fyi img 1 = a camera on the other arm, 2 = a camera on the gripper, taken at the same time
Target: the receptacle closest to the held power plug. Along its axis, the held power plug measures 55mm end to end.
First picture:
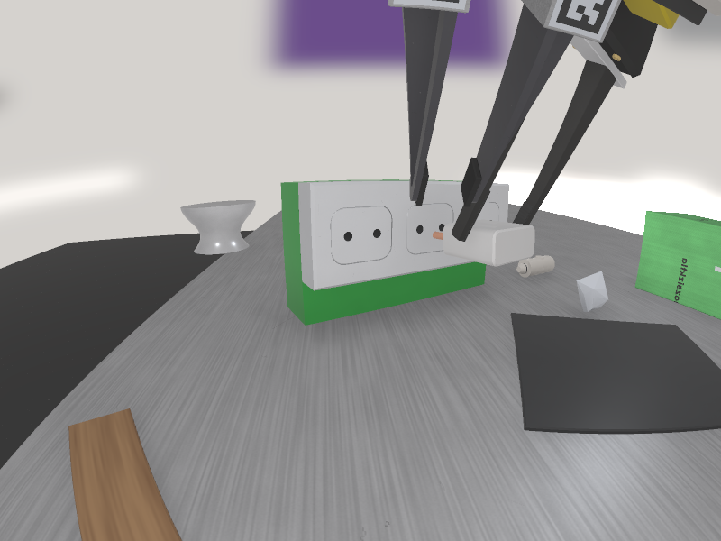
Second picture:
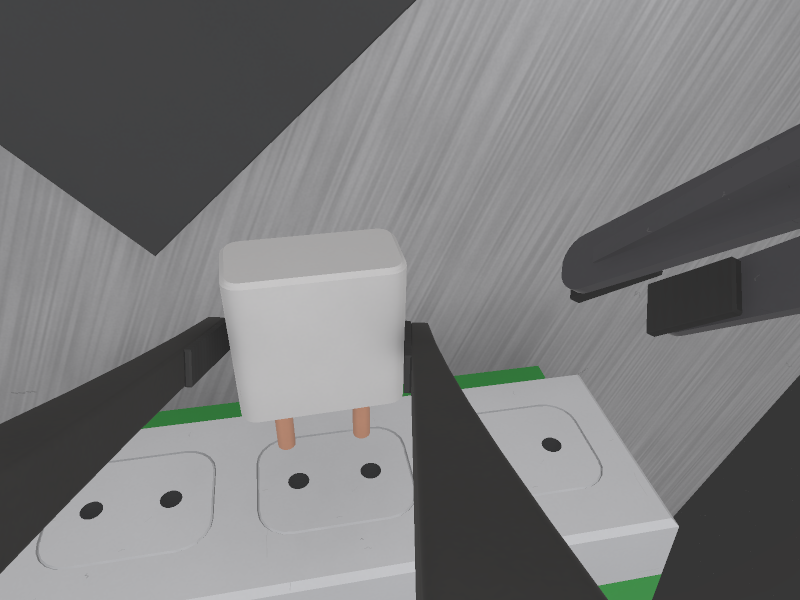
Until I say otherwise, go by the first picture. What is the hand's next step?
Tilt the held power plug's back end 2 degrees toward the bottom of the picture, pivoting on its tip. Move the held power plug 1 mm toward the top of the picture and 2 mm to the near side. Then slide it straight in.
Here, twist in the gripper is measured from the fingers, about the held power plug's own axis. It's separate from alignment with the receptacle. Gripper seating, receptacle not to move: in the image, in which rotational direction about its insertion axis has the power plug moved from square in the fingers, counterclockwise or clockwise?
Counterclockwise
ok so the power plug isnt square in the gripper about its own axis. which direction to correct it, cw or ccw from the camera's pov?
cw
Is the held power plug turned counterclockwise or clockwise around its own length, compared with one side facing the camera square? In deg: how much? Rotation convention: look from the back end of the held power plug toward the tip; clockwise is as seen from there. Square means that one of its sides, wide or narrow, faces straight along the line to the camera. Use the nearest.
counterclockwise, 12 degrees
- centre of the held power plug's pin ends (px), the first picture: (445, 233)
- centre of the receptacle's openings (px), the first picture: (431, 228)
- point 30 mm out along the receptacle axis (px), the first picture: (463, 235)
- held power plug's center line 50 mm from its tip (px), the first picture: (508, 243)
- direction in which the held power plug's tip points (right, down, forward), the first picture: [-0.49, -0.18, 0.85]
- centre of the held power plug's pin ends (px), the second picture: (324, 438)
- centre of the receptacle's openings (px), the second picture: (335, 475)
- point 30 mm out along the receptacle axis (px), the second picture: (329, 388)
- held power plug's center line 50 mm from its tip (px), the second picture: (313, 274)
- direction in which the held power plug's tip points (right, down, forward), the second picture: [-0.02, 0.81, 0.58]
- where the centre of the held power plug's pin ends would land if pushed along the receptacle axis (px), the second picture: (327, 472)
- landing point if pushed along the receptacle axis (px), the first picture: (433, 230)
